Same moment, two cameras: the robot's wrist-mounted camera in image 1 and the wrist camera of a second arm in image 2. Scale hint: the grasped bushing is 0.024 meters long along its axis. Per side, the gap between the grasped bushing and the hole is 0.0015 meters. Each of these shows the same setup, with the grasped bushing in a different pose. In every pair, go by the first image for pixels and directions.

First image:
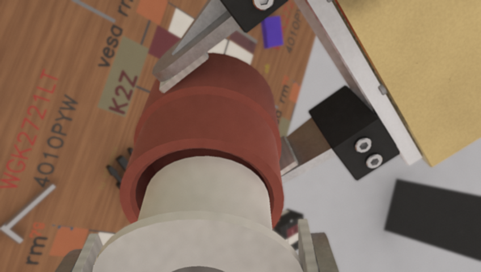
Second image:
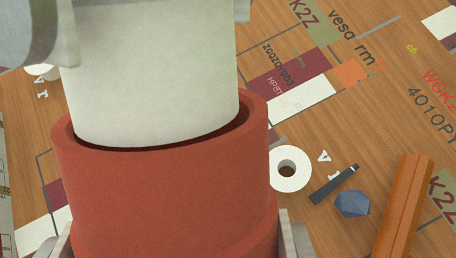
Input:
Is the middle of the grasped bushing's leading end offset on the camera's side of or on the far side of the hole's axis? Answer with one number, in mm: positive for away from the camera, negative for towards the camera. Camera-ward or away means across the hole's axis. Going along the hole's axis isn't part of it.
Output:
-0.3

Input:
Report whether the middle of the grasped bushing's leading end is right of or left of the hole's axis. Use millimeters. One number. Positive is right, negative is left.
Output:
1.3

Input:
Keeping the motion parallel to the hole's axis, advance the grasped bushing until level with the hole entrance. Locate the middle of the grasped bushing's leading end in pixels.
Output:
[207, 203]

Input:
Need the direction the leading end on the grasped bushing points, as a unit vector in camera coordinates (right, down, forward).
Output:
[-0.01, -0.57, 0.82]

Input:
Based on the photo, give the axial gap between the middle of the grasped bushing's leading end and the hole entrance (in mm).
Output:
0.2 mm

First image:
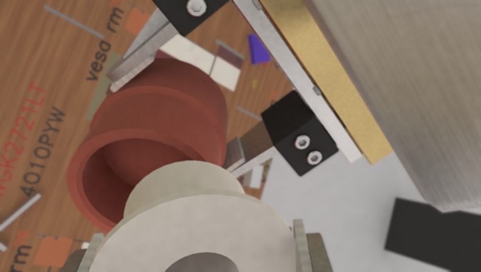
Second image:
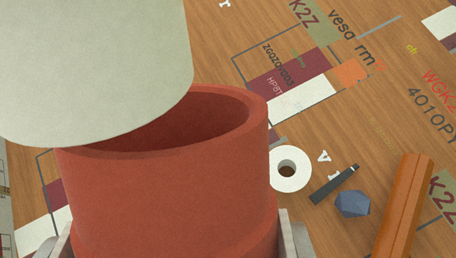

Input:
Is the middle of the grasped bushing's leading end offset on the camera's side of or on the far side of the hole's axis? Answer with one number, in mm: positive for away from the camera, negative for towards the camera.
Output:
-4.0

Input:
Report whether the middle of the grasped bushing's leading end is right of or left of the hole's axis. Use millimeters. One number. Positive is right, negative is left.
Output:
12.9

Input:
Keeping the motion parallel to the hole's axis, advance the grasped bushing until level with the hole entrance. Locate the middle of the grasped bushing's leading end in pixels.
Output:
[191, 191]

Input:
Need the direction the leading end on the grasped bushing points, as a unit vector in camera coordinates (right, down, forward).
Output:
[-0.23, -0.39, 0.89]

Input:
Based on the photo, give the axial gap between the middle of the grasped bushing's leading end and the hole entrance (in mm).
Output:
9.3 mm

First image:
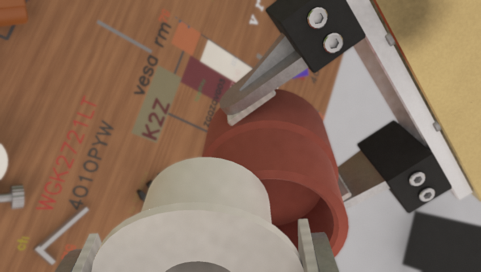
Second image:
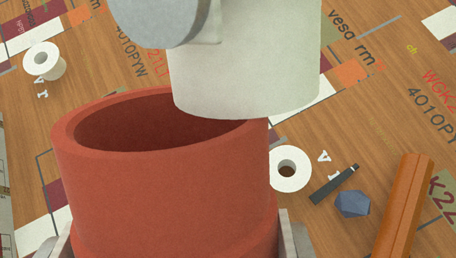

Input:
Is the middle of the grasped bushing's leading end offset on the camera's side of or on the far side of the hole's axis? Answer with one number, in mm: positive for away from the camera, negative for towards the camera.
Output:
-8.4

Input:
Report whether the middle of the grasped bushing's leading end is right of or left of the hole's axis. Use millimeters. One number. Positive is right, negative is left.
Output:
-16.8

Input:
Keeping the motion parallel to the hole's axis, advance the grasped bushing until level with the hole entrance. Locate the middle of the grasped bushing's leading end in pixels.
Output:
[208, 205]

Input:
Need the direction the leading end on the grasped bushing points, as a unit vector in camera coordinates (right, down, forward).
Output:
[-0.01, -0.51, 0.86]

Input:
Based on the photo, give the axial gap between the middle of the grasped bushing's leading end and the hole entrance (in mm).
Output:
0.7 mm

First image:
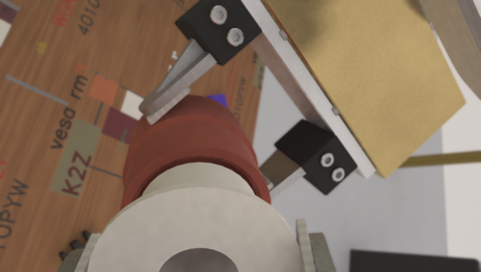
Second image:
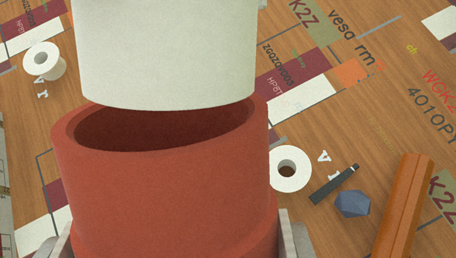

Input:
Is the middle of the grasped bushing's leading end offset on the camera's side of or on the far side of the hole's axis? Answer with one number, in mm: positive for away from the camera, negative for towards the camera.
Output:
-3.1

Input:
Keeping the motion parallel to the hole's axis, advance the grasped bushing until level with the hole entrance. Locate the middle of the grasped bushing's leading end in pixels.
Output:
[197, 206]

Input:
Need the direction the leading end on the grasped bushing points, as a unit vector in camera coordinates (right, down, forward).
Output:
[-0.11, -0.32, 0.94]

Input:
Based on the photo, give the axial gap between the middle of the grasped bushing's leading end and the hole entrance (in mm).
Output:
5.6 mm
